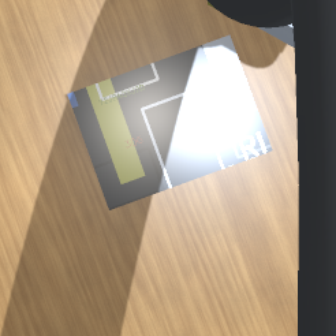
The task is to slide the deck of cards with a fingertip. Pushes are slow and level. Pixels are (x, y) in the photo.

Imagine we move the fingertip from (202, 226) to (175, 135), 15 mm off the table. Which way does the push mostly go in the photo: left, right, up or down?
up

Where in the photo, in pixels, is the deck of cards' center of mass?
(169, 122)

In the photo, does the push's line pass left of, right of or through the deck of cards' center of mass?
Through it

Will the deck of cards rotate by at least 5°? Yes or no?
No
